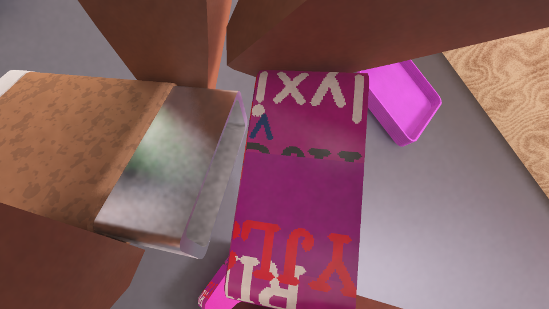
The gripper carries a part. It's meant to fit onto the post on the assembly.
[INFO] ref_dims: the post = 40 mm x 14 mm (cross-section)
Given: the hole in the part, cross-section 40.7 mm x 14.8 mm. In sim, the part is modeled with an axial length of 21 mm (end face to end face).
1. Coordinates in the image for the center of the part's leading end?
[252, 177]

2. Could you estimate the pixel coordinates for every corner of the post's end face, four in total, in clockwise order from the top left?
[239, 87], [248, 122], [203, 260], [176, 249]

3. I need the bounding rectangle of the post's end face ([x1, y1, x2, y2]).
[176, 87, 248, 260]

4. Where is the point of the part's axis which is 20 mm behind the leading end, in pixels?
[347, 189]

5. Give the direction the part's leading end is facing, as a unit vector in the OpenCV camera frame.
[-0.98, -0.10, 0.18]

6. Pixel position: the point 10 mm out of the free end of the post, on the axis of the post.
[263, 173]

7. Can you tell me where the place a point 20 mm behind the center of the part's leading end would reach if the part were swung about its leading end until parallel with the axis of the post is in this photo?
[346, 192]

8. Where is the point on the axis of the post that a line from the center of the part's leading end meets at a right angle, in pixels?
[256, 172]

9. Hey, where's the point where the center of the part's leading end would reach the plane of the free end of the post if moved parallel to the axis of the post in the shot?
[216, 172]

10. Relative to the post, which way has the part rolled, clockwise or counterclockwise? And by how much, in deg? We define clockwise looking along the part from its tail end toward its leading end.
Counterclockwise, 20 degrees

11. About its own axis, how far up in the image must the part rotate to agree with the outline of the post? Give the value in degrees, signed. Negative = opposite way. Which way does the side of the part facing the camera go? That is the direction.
20

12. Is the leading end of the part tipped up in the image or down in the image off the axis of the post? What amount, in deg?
Down, 2 degrees

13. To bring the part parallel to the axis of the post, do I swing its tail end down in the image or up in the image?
Down

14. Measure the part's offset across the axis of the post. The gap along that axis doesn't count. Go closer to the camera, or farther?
Farther.

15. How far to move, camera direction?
3.2 mm away from the camera.

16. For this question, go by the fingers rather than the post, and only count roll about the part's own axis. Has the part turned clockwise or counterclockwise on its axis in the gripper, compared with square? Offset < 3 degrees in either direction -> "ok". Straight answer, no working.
Clockwise

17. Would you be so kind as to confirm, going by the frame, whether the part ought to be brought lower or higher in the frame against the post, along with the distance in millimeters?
Higher, 1.2 mm

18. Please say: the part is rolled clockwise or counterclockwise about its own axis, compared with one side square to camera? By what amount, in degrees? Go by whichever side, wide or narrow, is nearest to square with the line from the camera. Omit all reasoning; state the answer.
Clockwise, 5 degrees
